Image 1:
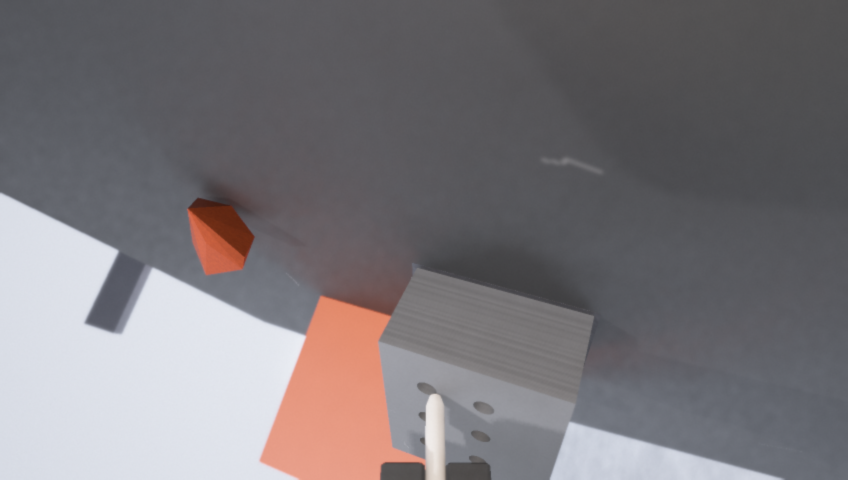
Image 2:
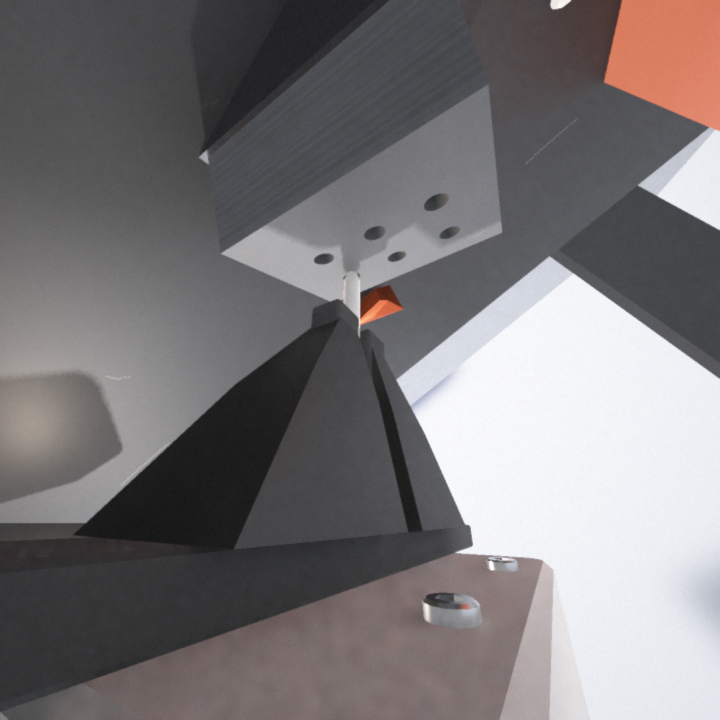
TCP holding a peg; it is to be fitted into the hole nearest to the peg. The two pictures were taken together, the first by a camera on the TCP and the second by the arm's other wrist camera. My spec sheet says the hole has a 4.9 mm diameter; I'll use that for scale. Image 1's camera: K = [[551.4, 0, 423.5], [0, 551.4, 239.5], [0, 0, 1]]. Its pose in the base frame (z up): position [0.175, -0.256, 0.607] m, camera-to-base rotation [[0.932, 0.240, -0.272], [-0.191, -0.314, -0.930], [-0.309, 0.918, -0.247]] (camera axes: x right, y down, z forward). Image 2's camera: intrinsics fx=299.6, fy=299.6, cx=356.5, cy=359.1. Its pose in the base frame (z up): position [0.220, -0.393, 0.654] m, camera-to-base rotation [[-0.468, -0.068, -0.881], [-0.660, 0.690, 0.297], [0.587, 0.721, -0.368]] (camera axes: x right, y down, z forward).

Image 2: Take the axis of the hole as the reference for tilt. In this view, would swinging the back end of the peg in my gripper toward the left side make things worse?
Yes
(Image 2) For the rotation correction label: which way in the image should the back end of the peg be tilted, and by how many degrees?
Right, 10°
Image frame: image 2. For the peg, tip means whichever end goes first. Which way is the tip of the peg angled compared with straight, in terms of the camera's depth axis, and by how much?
Away from the camera, 18°
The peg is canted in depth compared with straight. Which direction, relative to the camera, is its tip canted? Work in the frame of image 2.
Away from the camera
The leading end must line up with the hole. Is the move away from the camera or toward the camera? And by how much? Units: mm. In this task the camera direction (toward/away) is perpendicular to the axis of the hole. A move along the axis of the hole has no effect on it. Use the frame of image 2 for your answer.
Away, 2.6 mm
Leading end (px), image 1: (435, 397)
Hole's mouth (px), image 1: (426, 388)
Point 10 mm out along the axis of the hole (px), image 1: (409, 427)
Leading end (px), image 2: (352, 274)
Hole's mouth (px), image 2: (351, 277)
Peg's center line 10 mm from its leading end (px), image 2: (351, 304)
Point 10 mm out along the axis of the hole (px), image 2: (359, 311)
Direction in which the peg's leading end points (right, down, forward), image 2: [0.01, -0.89, 0.46]
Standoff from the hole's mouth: 0.6 mm
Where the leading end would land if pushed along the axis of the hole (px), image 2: (351, 272)
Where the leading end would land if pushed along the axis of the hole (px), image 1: (436, 394)
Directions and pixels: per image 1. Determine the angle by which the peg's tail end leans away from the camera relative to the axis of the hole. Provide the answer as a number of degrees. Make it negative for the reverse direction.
-7
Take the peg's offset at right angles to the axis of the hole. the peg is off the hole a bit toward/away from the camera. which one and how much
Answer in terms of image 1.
away, 0.8 mm
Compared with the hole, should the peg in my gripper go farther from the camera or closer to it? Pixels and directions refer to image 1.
It should go closer to the camera.
